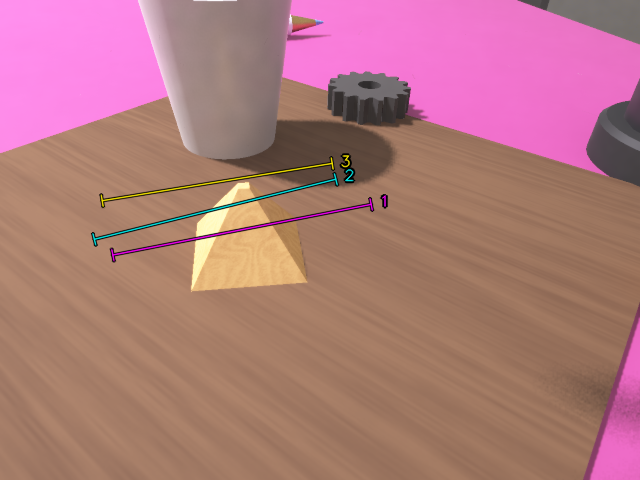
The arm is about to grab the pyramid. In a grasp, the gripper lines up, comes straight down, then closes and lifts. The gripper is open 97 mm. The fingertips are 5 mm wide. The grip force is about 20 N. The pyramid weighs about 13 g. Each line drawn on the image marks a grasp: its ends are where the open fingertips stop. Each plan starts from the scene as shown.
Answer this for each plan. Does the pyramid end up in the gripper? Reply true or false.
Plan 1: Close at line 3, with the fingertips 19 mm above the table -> false
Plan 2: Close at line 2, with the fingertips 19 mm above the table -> false
